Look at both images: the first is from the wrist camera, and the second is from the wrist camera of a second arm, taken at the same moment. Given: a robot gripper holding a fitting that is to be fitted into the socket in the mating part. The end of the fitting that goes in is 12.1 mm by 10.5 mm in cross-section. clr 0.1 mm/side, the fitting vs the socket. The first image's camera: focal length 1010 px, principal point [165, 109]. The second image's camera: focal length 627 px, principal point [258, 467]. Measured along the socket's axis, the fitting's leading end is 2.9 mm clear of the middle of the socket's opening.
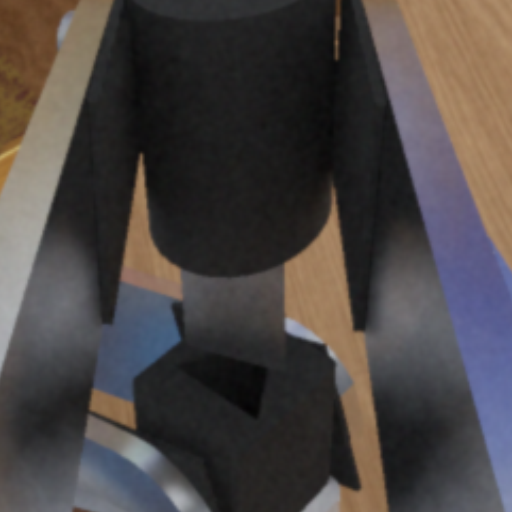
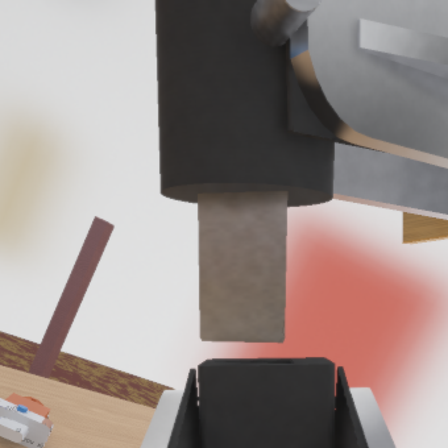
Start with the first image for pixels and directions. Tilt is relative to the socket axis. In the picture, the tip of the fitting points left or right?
right
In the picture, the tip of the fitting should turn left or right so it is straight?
left
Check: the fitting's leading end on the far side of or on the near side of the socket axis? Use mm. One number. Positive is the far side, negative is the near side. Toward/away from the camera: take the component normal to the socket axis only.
2
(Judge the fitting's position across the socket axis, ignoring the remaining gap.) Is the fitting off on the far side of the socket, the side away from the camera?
Yes
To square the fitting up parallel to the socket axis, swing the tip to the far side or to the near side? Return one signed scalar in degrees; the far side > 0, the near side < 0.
0
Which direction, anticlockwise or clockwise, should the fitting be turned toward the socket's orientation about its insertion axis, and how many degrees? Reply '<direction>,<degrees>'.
clockwise,18
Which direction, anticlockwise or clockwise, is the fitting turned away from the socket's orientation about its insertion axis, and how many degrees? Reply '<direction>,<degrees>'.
anticlockwise,18
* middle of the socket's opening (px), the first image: [234, 372]
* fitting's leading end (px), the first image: [245, 339]
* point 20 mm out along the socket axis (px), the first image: [234, 235]
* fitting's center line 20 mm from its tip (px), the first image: [240, 199]
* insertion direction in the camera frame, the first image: [0.04, 0.86, 0.52]
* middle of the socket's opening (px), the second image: [266, 361]
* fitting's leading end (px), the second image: [247, 341]
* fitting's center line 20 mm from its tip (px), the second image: [248, 190]
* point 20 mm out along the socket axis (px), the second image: [264, 214]
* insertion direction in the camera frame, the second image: [0.01, 0.97, 0.23]
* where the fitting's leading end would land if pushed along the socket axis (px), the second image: [247, 361]
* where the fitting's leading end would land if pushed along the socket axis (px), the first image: [245, 357]
